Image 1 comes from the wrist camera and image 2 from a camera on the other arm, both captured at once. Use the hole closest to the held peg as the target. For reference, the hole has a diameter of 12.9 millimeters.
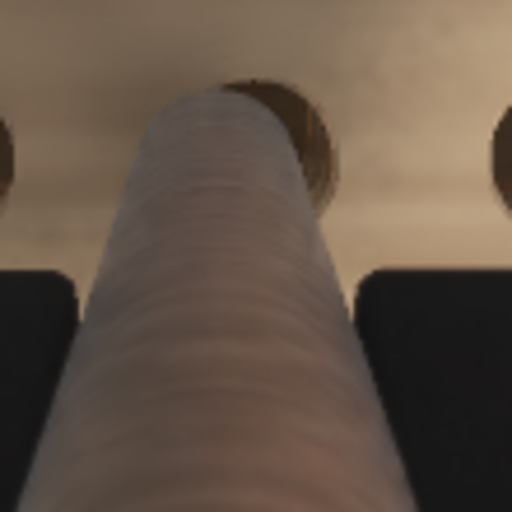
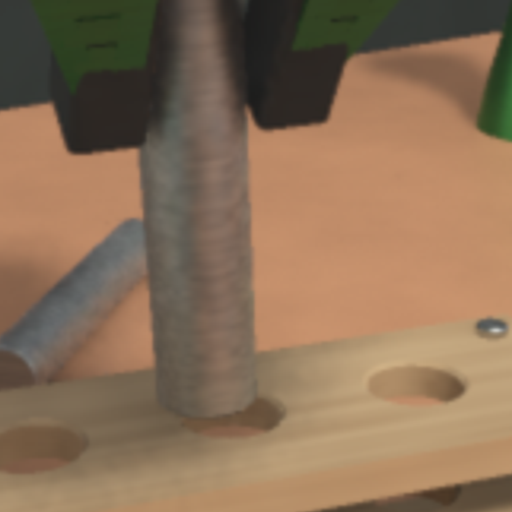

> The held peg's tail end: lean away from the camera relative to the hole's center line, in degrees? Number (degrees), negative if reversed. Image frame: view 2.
0

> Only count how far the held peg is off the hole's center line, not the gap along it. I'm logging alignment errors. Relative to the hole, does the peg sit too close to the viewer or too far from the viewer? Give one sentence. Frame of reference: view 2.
It sits too close to the viewer.

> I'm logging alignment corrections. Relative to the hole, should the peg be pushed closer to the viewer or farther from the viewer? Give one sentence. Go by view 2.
It should be pushed farther from the viewer.
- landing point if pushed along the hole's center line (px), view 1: [214, 162]
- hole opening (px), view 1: [253, 161]
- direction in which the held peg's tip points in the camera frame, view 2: [0.04, 0.88, 0.47]
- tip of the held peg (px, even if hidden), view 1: [215, 169]
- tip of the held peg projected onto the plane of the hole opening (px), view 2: [207, 416]
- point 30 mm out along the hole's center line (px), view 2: [226, 186]

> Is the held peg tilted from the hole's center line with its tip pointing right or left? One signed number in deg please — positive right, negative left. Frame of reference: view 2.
1

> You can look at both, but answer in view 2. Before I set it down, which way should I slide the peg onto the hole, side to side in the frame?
Right

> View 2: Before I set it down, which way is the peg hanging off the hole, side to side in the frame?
Left
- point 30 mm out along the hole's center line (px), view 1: [285, 271]
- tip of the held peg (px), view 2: [207, 398]
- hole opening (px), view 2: [231, 412]
